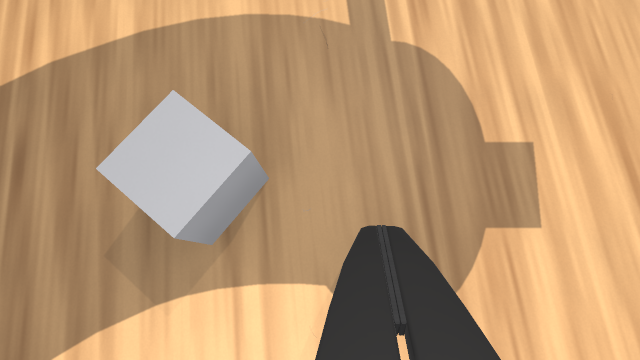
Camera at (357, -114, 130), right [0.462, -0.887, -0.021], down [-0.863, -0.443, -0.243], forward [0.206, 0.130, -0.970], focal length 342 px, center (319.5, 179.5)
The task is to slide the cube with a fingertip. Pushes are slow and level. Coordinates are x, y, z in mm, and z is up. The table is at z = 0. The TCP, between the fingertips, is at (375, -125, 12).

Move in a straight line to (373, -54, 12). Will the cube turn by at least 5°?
Yes.

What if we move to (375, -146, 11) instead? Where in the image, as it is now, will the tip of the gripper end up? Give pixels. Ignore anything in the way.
(435, 259)
